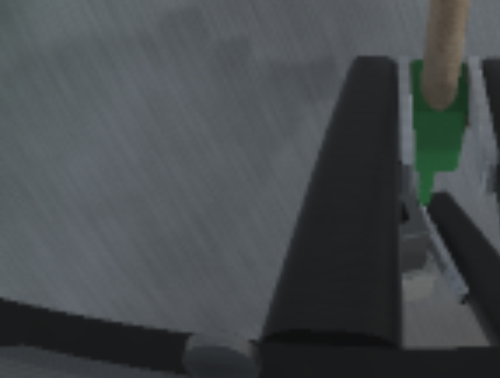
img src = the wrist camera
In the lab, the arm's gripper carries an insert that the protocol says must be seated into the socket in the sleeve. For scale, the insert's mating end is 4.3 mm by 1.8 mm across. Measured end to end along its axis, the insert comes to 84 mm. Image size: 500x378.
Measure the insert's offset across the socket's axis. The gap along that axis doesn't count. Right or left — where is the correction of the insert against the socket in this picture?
Left

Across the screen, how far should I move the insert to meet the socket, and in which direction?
3.3 mm to the left

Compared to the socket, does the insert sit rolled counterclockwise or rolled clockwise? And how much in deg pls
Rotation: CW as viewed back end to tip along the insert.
Can't tell exactly from this view: probably between 25 degrees clockwise and 11 degrees counterclockwise. I'd look again from closer, or from another side.

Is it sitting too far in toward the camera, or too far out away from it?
Too far in toward the camera

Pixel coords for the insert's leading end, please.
x=423, y=194

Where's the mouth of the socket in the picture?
x=399, y=211

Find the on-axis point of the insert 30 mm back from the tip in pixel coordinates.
x=441, y=66

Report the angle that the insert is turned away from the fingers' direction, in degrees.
72 degrees

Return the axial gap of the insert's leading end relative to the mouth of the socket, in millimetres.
11.9 mm

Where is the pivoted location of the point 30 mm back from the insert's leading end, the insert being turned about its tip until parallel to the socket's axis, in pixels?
x=441, y=66

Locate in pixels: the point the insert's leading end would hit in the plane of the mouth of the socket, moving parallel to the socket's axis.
x=418, y=231
